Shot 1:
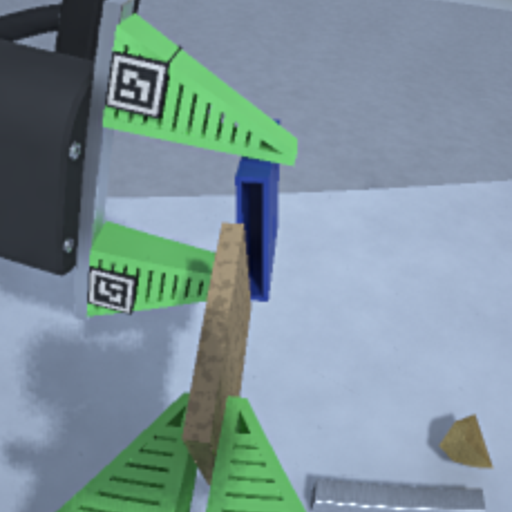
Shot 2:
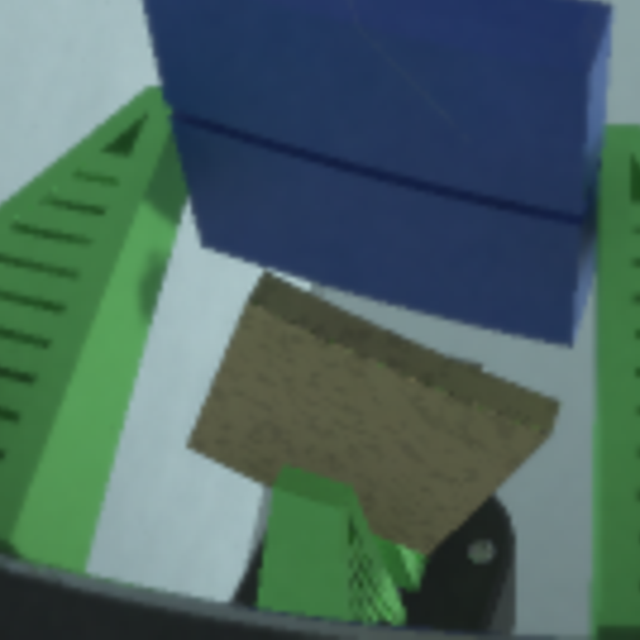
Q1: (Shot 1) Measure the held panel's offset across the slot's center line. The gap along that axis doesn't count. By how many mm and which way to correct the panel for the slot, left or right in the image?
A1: 2.6 mm right

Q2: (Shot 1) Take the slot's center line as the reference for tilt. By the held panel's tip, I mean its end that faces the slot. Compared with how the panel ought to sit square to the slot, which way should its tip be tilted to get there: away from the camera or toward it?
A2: Away from the camera

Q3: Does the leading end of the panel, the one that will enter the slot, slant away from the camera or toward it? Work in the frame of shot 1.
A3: toward

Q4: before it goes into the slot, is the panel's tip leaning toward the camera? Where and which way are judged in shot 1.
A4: yes

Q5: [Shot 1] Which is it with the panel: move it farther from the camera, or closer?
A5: Move it farther from the camera, 1.0 mm.

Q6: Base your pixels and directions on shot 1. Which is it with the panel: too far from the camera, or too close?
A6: Too close to the camera, 1.0 mm.

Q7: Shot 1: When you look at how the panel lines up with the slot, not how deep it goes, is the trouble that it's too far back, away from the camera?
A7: No
